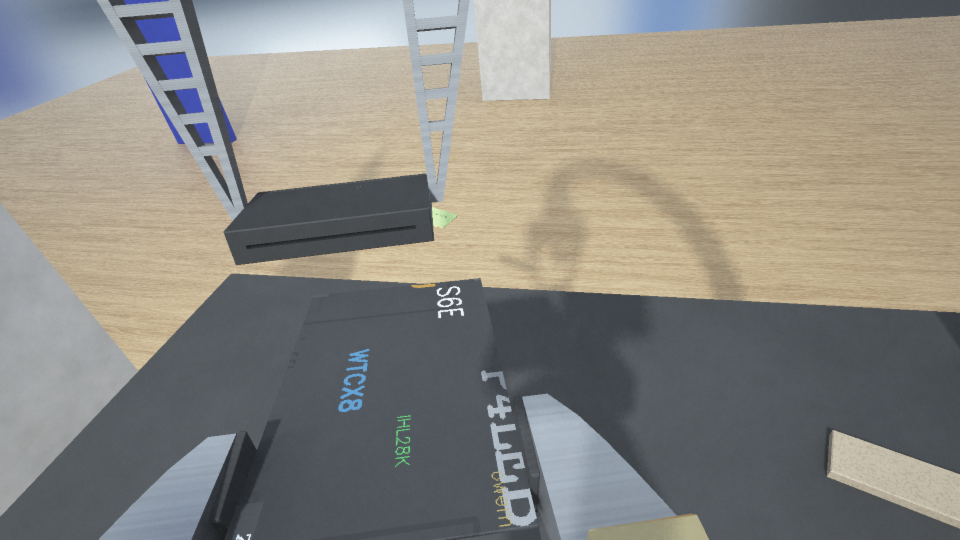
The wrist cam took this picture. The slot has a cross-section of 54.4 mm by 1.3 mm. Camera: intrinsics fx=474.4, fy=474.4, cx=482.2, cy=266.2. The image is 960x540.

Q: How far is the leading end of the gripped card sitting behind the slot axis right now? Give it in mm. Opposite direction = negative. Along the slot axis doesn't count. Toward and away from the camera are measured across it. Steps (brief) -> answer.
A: Tip at (398, 287), slot at (332, 237)
Gap along the axis ≈ 9.9 mm
Pushed straight in, it lands at (399, 272)
Its miss has a component of 21.5 px away from the viewer
Scale that way ≈ 2.65 px/mm
Offset = 21.5 / 2.65 = 8.1 mm
So: 8.1
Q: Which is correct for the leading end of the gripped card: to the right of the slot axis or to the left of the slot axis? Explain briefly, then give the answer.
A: Tip at (398, 287), slot at (332, 237)
Gap along the axis ≈ 9.9 mm
Pushed straight in, it lands at (399, 272)
Its miss has a component of 73.2 px to the right
Scale that way ≈ 3.08 px/mm
Offset = 73.2 / 3.08 = 23.8 mm
So: right
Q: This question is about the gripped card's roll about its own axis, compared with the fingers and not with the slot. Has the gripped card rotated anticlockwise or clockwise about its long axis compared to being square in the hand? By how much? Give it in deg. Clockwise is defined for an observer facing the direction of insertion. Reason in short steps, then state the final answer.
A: Across its tip, its midline runs from (318, 295) to (476, 279)
Square in the fingers, that would run from (318, 295) to (476, 279)
So it's rolled about 0°
So: 0°
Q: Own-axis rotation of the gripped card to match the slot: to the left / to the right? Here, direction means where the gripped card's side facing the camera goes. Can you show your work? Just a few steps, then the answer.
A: Across its tip, its midline runs from (318, 295) to (476, 279)
Matched to the slot, that would run from (318, 297) to (476, 277)
So it's rolled about 2° to the right
So: left
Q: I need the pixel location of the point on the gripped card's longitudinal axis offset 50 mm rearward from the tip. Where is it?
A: (390, 396)
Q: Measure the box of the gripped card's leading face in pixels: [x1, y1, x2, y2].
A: [318, 278, 476, 297]
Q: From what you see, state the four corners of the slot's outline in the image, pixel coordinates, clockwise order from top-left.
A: (249, 245), (412, 225), (412, 229), (250, 248)
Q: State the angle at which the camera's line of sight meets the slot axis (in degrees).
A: 27°
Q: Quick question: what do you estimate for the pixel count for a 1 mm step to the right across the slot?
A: 3.2
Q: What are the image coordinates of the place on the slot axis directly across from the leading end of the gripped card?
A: (326, 250)
